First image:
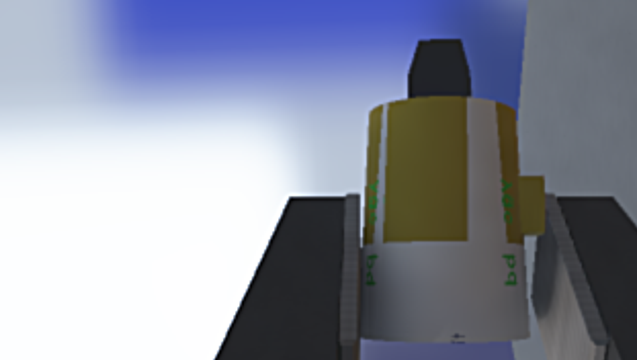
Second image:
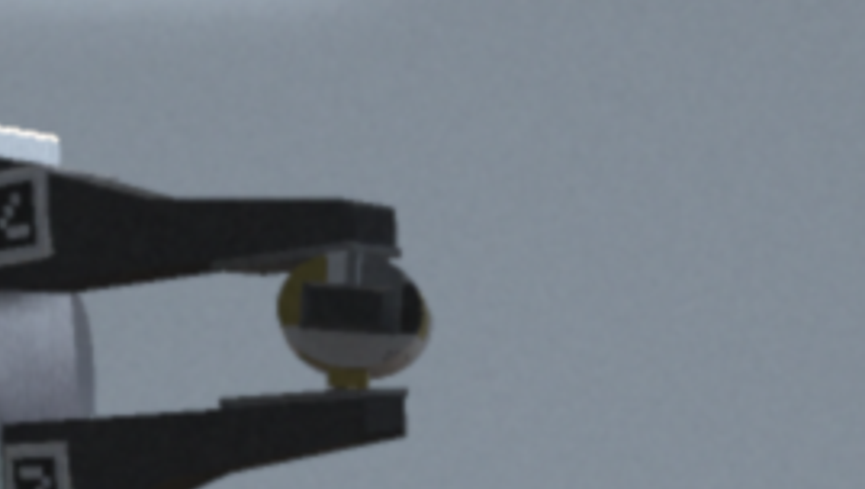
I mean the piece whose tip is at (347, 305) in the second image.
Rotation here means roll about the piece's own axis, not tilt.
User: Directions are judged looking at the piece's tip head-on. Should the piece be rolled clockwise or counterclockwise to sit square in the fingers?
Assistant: counterclockwise
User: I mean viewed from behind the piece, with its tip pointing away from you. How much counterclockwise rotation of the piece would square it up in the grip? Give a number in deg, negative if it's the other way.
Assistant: -6.9
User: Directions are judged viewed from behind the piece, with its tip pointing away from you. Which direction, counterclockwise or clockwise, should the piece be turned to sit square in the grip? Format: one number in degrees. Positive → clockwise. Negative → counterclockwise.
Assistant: 6.9
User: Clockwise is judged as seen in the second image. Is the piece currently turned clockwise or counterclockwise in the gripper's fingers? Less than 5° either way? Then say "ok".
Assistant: clockwise
